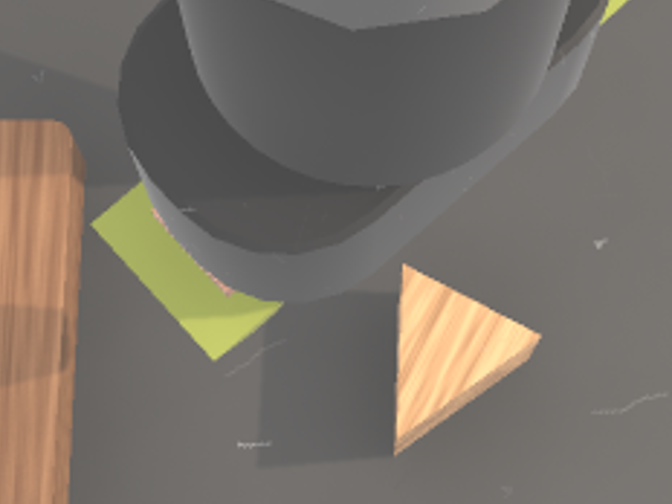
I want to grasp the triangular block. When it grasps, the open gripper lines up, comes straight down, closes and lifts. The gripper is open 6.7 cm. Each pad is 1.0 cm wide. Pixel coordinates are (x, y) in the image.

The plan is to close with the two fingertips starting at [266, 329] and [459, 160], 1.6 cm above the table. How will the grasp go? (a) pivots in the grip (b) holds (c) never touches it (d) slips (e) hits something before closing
c
